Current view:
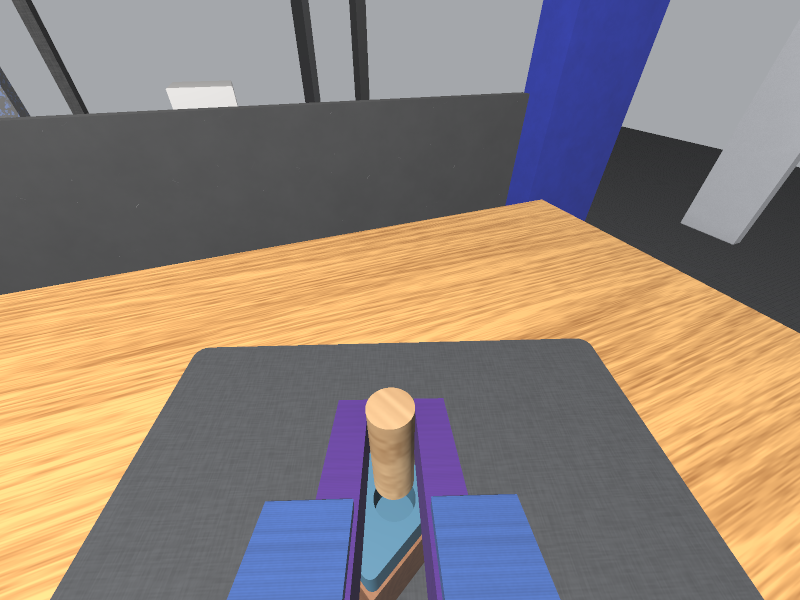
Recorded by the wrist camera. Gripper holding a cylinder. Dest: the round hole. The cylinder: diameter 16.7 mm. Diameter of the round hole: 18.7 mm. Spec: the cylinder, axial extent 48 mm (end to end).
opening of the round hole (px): x=394, y=497
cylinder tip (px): x=394, y=478
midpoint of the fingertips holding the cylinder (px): x=391, y=420
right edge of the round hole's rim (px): x=415, y=497
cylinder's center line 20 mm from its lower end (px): x=392, y=452
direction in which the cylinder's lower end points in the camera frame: [0.02, 0.81, 0.58]
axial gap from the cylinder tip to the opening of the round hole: 15 mm
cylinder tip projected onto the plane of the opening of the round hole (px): x=394, y=493
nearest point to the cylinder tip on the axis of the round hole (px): x=394, y=483
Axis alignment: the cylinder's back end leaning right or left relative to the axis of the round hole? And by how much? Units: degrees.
1° left
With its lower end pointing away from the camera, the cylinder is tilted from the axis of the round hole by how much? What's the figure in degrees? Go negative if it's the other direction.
-3
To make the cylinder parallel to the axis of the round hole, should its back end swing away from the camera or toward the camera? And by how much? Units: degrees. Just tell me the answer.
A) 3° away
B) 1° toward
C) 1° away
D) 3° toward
D
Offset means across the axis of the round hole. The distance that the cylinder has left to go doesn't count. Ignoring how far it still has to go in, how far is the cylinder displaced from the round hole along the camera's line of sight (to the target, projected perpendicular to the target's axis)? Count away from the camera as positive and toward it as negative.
+2 mm
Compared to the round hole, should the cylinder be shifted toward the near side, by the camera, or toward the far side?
Toward the near side, 2 mm.
